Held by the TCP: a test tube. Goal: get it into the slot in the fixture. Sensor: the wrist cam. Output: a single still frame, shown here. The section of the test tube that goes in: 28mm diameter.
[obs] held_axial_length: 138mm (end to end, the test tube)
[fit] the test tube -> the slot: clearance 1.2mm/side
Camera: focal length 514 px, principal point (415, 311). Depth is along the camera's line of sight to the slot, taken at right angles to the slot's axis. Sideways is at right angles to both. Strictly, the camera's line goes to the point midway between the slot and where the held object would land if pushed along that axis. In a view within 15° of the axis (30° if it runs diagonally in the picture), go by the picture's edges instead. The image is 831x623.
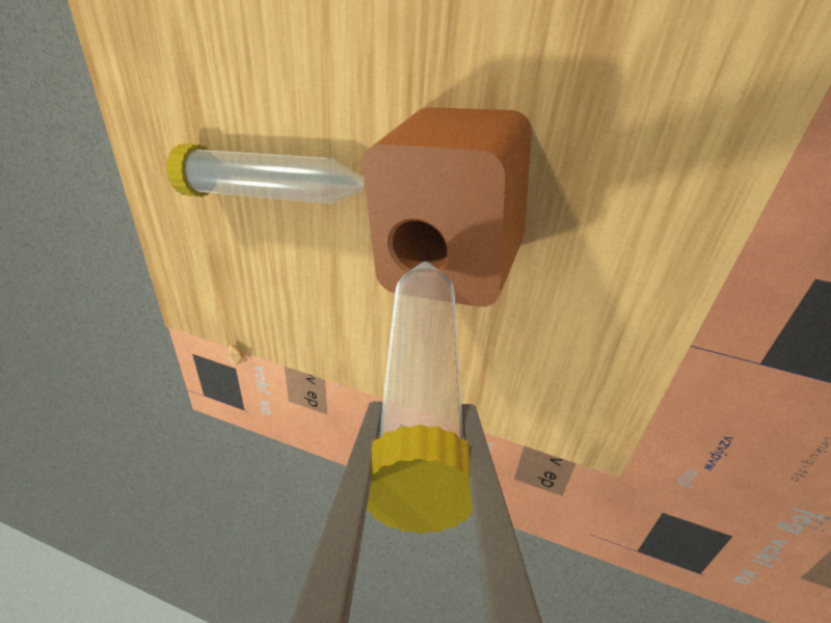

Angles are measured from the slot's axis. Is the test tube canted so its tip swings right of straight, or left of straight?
Left
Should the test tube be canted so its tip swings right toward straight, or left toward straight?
Right
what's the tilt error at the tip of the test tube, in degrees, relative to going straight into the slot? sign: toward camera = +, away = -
-12°
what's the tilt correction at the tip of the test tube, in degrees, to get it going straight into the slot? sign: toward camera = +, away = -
+12°
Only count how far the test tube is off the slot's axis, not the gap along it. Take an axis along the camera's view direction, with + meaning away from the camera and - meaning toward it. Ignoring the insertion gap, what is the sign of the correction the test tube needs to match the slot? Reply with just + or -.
-
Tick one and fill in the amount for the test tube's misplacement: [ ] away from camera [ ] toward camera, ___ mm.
Away from camera, 3.4 mm
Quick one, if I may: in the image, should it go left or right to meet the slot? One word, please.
left
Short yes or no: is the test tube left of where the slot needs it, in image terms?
No
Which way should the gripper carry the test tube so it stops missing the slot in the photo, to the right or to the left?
It should carry it to the left.
